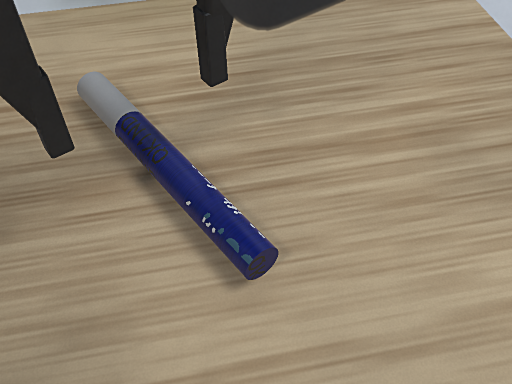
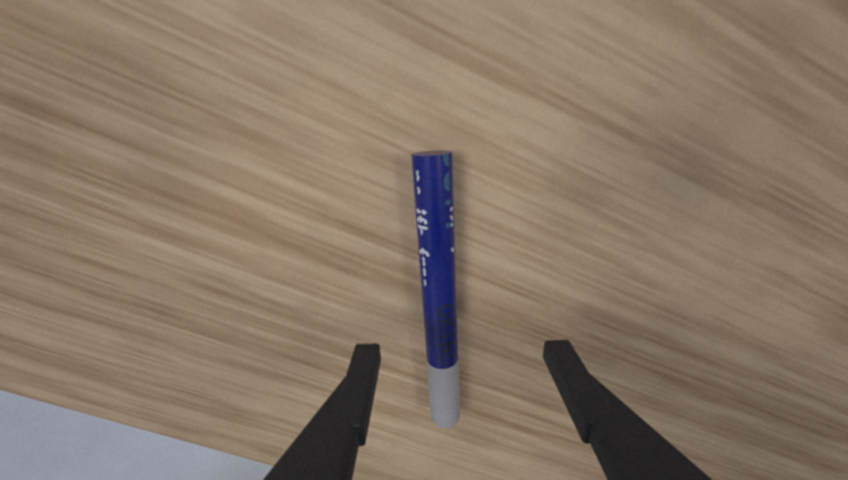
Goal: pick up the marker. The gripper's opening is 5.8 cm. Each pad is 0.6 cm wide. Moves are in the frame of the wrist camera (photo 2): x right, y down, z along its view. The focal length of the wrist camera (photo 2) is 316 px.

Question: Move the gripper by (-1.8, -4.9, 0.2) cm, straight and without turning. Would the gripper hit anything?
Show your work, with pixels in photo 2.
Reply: Path of the gripper's tip: (461, 350) to (411, 214)
Height above the table: 4.3 cm to 2.3 cm
Nothing is in the way.
Answer: No.

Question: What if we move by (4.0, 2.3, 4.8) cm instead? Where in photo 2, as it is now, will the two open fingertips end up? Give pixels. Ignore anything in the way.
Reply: (472, 362) and (586, 360)

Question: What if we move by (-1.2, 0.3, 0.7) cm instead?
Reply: (352, 353) and (504, 351)

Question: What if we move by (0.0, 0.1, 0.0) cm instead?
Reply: (381, 353) and (543, 350)

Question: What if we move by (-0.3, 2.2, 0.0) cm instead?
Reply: (373, 413) and (535, 410)
